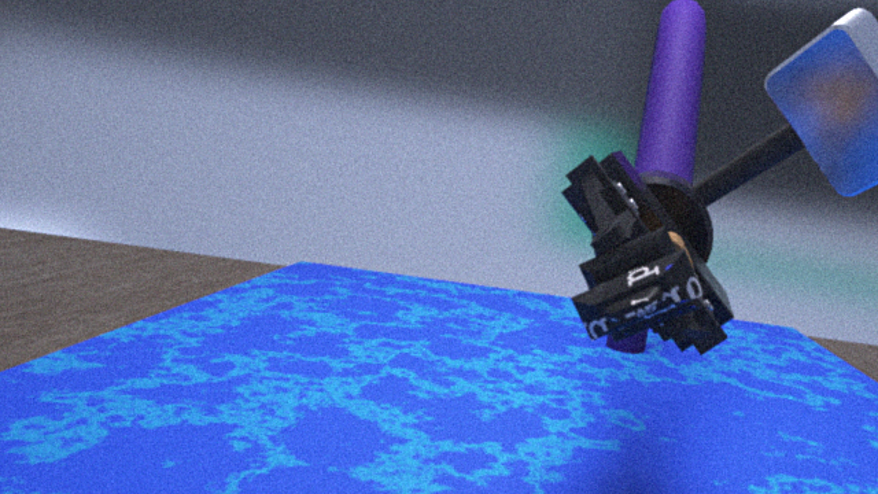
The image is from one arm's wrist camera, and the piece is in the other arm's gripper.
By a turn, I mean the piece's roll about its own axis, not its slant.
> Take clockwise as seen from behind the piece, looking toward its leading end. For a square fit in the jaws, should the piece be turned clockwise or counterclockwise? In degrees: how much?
clockwise, 12 degrees
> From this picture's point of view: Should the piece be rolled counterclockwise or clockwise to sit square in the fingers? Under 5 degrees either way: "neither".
counterclockwise
